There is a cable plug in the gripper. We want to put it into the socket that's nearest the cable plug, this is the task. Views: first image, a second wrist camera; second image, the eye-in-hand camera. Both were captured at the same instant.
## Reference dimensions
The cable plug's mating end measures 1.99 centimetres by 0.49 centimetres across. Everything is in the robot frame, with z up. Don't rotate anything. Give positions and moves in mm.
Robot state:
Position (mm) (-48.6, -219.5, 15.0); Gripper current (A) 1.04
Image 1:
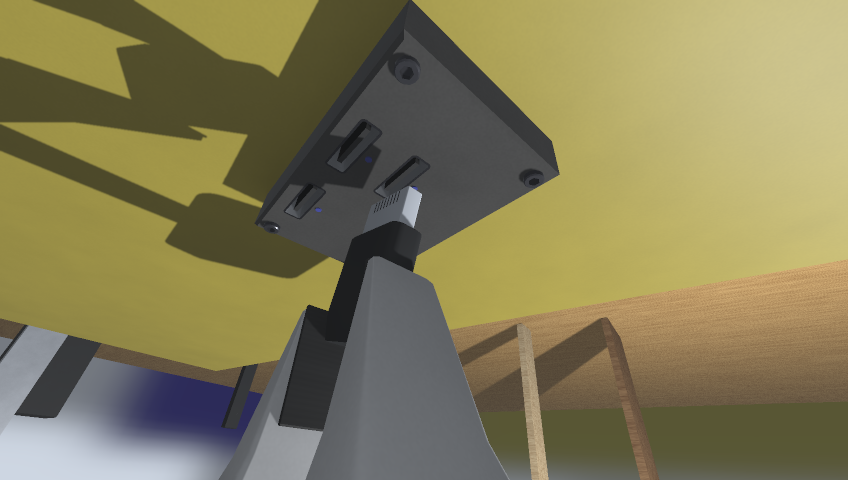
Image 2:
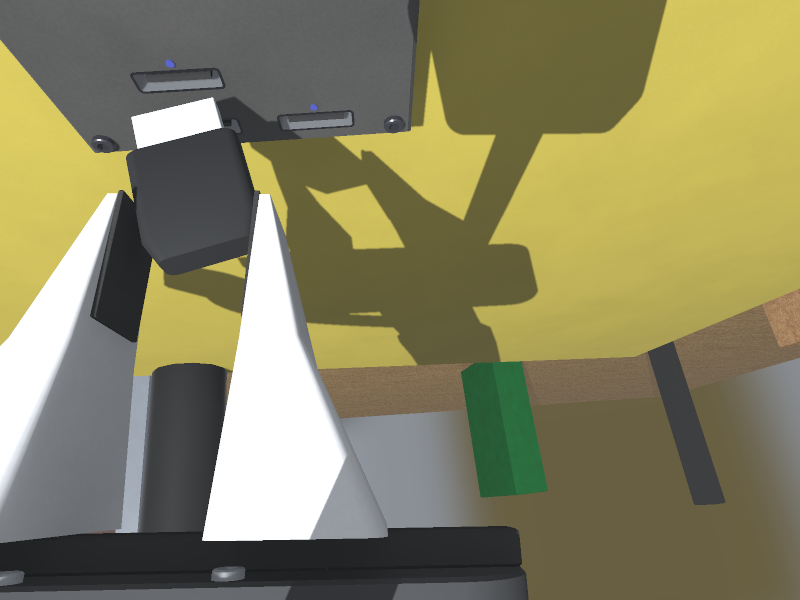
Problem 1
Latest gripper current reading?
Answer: 1.04 A
